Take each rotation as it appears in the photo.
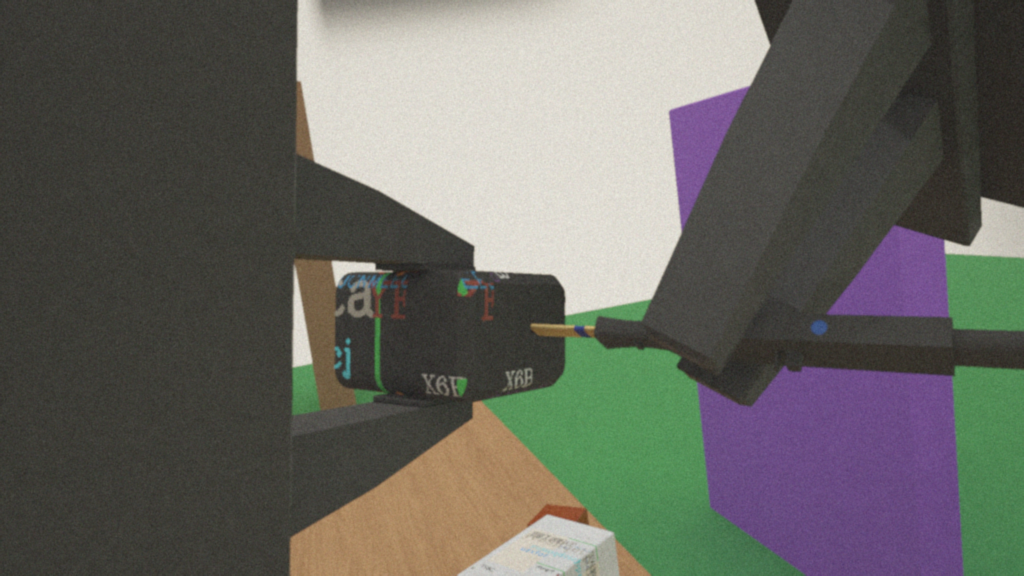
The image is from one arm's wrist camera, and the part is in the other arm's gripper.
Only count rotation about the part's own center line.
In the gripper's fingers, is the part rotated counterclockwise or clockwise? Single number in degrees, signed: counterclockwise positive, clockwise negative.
0
